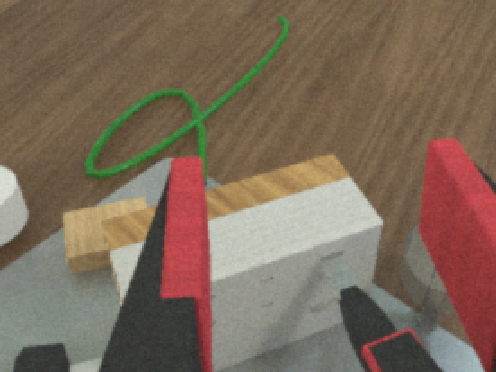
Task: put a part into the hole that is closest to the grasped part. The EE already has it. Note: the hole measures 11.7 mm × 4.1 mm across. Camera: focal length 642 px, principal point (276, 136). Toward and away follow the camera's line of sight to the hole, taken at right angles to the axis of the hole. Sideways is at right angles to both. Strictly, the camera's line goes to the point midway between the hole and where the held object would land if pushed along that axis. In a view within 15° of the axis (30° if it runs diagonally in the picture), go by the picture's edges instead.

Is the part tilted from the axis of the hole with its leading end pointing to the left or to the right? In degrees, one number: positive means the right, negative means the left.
1
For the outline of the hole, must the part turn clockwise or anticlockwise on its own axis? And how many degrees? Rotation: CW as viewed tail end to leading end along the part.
Hard to tell from this view: probably between 6 degrees clockwise and 26 degrees anticlockwise. A closer look or another angle would help.
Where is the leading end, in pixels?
(328, 260)
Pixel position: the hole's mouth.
(332, 257)
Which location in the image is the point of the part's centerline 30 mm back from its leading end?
(362, 319)
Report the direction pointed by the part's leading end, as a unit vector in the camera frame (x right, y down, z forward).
[-0.39, -0.64, 0.67]
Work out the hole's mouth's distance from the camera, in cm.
27.8 cm
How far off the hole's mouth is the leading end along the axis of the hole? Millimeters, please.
1.0 mm
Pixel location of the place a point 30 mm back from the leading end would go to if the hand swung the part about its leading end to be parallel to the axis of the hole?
(363, 317)
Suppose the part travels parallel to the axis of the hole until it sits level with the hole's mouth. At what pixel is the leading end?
(327, 258)
